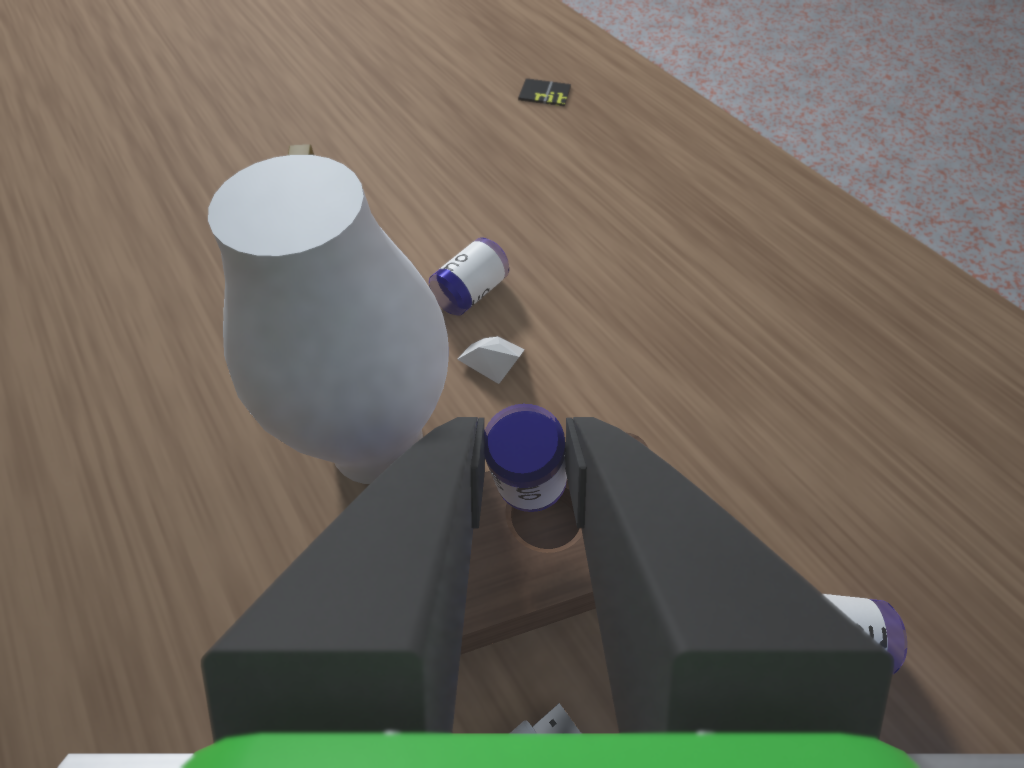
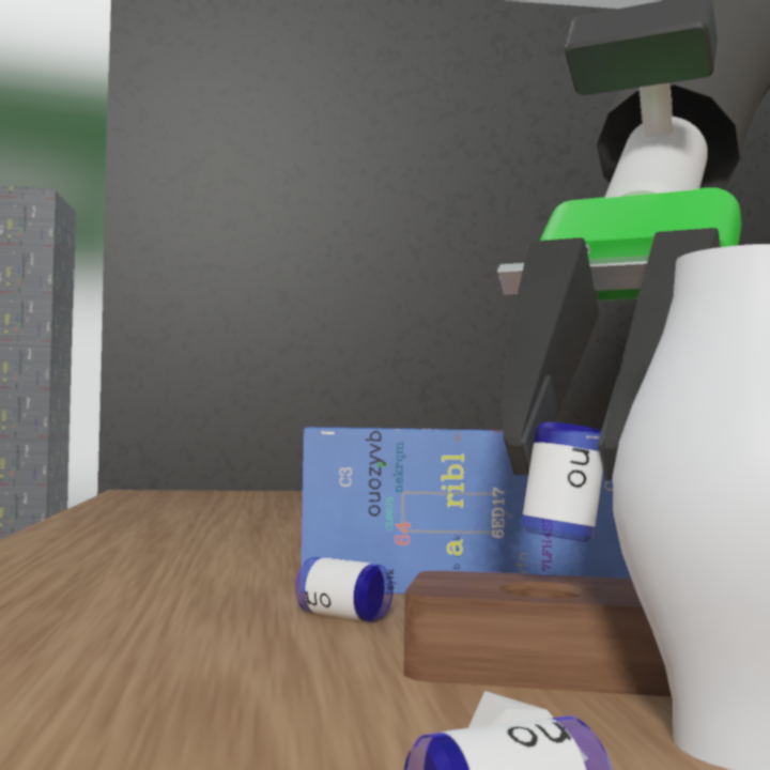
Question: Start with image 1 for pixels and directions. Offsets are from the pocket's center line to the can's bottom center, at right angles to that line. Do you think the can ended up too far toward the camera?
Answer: No

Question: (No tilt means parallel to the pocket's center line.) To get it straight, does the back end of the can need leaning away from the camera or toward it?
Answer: Away from the camera

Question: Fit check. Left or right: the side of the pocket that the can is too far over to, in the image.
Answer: Left

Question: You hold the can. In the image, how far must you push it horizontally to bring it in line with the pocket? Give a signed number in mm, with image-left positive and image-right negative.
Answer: -6 mm

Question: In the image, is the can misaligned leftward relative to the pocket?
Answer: Yes

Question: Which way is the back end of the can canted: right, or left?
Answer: It's canted left.
